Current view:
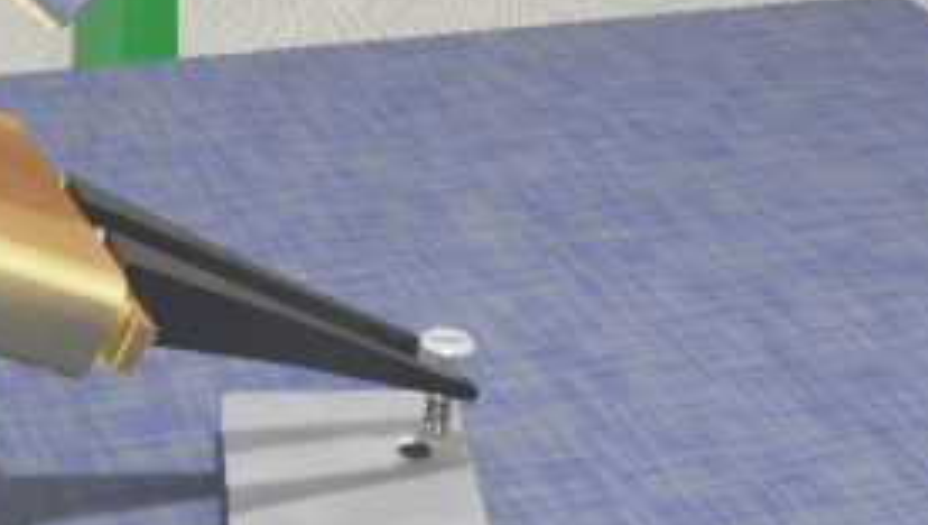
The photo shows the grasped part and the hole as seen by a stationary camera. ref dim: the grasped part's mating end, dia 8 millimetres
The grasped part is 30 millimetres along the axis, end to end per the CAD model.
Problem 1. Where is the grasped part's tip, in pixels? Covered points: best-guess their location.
(435, 434)

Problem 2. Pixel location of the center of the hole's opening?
(414, 447)

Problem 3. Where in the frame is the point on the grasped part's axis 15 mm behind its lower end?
(441, 387)

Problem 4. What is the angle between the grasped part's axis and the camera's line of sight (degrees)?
61

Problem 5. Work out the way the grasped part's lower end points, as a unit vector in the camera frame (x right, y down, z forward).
[-0.11, 0.93, 0.36]

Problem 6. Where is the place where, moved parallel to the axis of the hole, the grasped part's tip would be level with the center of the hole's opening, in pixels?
(434, 452)

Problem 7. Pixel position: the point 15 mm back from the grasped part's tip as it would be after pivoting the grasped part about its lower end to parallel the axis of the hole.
(438, 387)

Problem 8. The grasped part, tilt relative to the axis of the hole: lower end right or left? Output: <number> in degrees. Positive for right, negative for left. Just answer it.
-4

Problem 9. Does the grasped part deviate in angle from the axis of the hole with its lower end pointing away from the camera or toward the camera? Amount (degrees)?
2 degrees toward

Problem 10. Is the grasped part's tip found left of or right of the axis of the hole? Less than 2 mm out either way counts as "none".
right

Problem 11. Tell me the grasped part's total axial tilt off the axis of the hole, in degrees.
4
